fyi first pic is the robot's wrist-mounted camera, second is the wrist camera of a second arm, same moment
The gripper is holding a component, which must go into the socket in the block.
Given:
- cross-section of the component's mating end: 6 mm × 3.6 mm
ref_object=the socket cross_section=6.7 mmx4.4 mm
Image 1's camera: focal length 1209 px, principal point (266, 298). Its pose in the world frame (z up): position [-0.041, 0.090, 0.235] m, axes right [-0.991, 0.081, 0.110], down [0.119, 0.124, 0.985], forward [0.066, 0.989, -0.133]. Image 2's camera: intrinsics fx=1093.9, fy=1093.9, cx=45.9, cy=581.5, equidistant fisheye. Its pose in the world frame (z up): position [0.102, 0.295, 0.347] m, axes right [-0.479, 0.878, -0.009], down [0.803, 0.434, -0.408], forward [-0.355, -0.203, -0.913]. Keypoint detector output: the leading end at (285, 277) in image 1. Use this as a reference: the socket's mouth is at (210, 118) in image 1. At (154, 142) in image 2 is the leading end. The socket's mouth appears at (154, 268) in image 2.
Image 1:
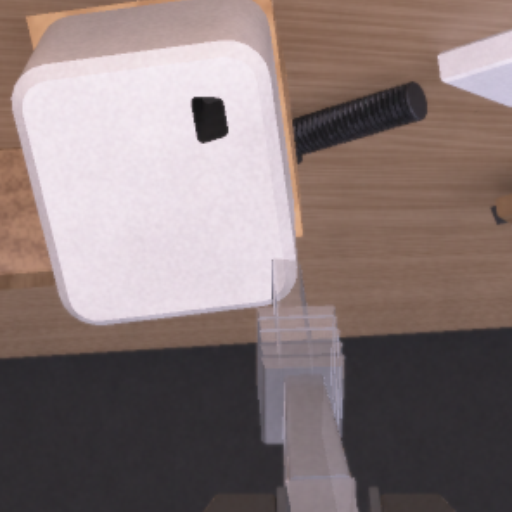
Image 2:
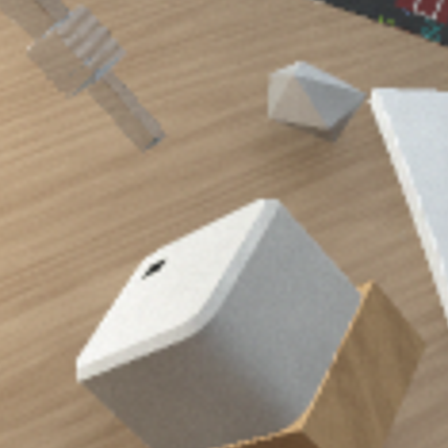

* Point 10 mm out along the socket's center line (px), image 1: (206, 146)
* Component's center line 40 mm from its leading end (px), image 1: (313, 484)
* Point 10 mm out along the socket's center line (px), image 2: (117, 231)
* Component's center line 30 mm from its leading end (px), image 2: (42, 15)
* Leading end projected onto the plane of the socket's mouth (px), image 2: (224, 214)
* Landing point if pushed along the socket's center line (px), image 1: (283, 215)
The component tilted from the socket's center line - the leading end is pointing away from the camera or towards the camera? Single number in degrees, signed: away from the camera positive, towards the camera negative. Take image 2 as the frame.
0.6
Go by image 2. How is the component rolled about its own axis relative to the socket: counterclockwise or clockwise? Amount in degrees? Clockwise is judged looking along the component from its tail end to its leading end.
Clockwise, 7.8 degrees
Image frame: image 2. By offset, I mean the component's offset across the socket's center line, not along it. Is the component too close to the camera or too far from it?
Too close
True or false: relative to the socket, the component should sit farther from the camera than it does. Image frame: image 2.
True
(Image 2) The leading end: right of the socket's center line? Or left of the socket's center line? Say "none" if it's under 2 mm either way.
Right
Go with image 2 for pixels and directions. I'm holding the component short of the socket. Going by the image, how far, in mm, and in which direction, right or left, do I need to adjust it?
16.3 mm, left
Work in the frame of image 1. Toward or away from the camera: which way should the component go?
Toward the camera
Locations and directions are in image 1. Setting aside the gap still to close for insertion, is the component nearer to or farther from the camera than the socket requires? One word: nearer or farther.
farther
